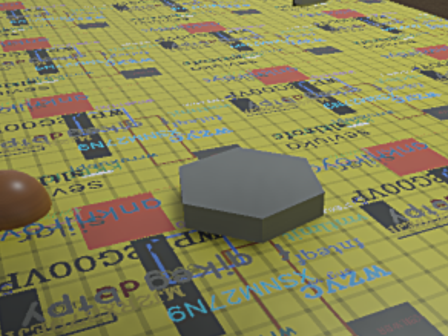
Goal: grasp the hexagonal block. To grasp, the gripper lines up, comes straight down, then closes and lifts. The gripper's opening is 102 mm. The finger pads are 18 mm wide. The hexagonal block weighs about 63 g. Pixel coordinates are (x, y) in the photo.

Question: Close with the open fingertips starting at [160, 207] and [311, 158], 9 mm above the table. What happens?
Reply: It's held firmly, and lifts cleanly.
